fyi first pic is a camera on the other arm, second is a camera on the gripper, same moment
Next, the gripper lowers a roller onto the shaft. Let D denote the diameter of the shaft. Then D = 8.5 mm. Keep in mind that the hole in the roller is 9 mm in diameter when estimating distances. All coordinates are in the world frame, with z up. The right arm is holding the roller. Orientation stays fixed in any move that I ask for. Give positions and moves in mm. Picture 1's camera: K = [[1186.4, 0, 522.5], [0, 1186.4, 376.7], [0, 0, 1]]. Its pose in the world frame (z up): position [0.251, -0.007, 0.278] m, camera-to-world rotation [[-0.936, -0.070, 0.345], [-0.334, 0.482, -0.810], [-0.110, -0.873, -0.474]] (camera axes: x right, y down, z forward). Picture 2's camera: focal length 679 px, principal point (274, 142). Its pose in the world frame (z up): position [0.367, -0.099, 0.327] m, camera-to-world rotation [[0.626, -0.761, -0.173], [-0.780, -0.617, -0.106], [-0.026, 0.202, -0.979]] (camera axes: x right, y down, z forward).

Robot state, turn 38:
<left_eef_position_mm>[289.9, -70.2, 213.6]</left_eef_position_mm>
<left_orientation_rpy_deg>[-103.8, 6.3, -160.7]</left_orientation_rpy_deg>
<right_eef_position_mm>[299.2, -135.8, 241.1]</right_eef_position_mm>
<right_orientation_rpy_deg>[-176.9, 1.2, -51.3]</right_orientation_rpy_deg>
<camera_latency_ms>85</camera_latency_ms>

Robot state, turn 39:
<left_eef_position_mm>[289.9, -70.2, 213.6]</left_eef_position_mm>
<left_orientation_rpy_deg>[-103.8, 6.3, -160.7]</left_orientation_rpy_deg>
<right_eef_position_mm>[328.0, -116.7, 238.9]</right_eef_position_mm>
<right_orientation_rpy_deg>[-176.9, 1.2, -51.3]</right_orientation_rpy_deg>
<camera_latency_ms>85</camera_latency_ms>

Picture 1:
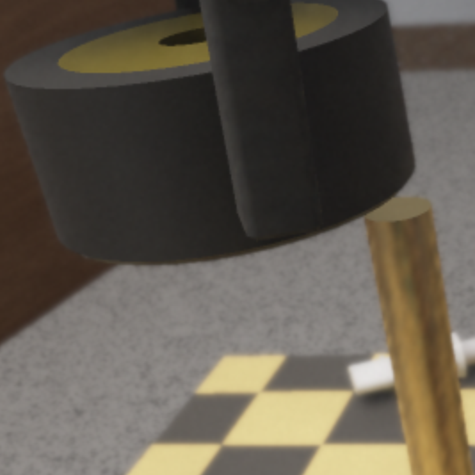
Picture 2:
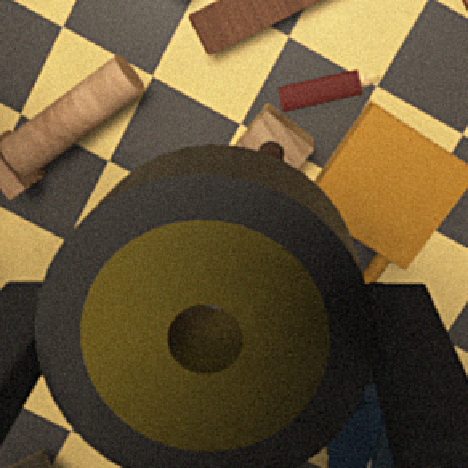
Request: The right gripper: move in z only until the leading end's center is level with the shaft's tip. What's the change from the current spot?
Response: [0.0, 0.0, -6.3]
